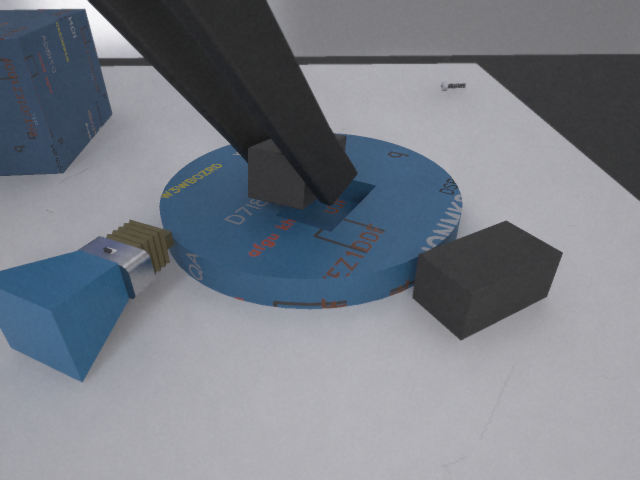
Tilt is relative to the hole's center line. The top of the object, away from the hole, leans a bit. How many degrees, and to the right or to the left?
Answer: 4° to the right
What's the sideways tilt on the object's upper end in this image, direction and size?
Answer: Right, 4°
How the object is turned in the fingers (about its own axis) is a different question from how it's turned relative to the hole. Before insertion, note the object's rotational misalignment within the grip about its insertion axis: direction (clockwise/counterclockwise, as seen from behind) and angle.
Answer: Counterclockwise, 30°
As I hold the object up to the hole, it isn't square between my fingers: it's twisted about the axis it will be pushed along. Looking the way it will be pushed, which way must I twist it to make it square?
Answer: Clockwise
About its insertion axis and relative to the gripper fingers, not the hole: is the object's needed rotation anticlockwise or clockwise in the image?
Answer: clockwise
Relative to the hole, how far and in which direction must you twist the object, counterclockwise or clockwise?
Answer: Twist it 6° clockwise.
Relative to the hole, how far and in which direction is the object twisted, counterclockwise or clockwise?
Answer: It's twisted 6° counterclockwise.
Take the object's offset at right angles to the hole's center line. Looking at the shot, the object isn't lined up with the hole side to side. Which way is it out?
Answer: Left
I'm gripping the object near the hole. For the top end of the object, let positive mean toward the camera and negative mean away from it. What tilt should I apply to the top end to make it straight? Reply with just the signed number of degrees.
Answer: 8
